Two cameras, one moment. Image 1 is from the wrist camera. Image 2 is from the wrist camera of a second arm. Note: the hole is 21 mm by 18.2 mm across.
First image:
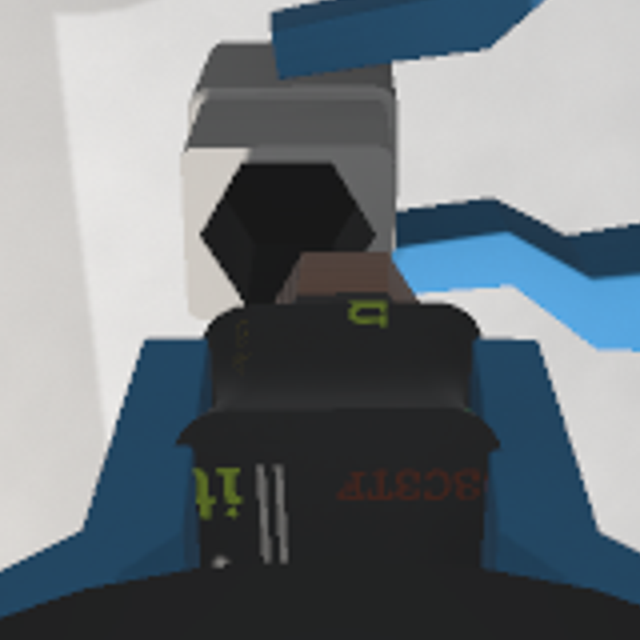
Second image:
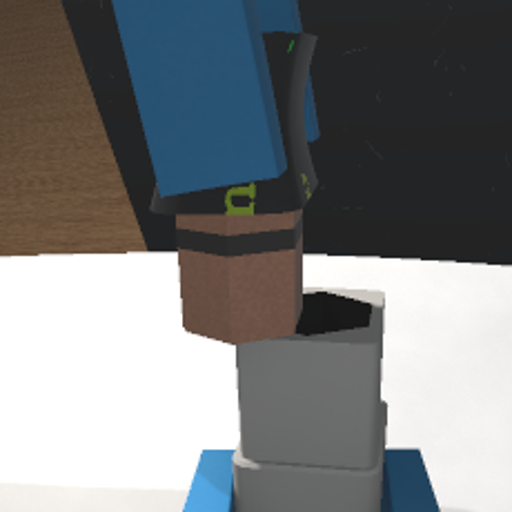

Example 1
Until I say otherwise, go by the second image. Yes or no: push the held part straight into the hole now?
No. Shift the held part 11.3 mm to the right and 5.1 mm away from the viewer. Then slide it straight in.

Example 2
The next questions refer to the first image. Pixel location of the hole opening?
(287, 235)

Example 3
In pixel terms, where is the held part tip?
(347, 315)

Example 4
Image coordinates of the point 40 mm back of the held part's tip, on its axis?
(339, 487)

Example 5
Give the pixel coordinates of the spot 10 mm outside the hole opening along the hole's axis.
(284, 266)

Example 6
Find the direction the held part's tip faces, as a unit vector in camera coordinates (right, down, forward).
[0.04, -0.46, 0.89]

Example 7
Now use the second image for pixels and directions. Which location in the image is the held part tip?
(244, 322)

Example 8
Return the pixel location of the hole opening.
(315, 311)

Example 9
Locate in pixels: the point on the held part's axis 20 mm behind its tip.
(240, 197)

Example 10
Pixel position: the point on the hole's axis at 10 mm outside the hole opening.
(315, 253)

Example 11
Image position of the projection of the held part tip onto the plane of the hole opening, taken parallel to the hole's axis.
(244, 324)

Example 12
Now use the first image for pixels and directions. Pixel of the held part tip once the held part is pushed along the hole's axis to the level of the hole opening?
(347, 314)

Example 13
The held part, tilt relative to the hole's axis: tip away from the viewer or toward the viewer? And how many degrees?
0 deg

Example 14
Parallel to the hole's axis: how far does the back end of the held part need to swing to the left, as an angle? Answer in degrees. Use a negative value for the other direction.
-1

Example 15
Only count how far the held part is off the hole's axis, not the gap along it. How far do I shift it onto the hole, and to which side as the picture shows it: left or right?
7.5 mm to the left

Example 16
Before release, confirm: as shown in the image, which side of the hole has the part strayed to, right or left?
Right
